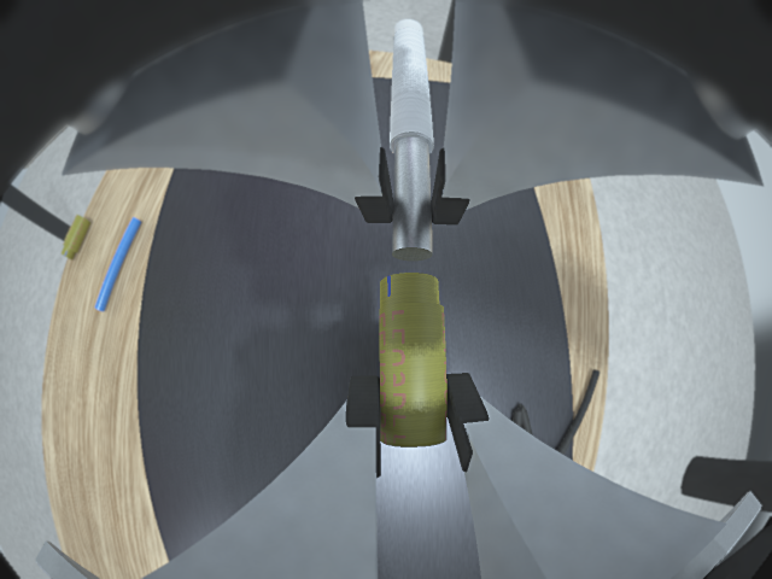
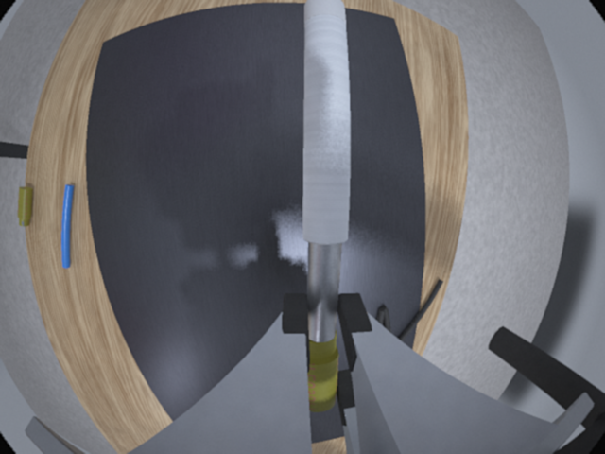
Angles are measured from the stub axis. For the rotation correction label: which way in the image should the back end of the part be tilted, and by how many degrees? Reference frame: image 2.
Left, 2.9°

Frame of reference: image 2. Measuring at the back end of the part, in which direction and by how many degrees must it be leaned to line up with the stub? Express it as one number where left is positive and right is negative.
+2.9°

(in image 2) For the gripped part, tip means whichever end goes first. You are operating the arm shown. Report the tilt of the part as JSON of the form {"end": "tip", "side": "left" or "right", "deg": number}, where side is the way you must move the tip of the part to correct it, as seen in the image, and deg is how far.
{"end": "tip", "side": "right", "deg": 2.9}

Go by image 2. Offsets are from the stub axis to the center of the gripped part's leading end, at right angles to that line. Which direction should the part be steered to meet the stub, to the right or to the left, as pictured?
It should be steered to the right.

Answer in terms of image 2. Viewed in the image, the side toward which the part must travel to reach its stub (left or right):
Right

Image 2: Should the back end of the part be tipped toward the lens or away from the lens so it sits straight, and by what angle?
Away from the lens, 2.2°

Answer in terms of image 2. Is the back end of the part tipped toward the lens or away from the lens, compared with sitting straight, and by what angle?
Toward the lens, 2.2°

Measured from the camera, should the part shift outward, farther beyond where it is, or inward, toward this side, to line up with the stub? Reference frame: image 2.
Inward

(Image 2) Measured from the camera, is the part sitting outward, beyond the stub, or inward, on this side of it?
Outward
